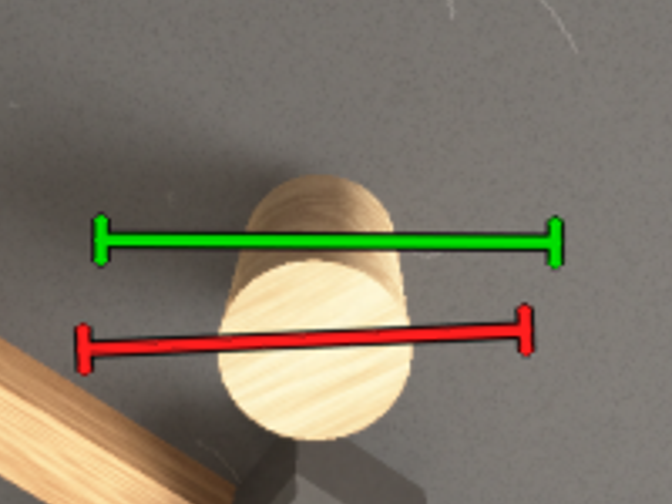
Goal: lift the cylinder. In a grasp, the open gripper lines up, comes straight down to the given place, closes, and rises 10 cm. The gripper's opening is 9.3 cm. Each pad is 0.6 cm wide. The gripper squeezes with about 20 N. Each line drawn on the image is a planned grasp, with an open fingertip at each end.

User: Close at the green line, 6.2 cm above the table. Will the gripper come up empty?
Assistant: Yes
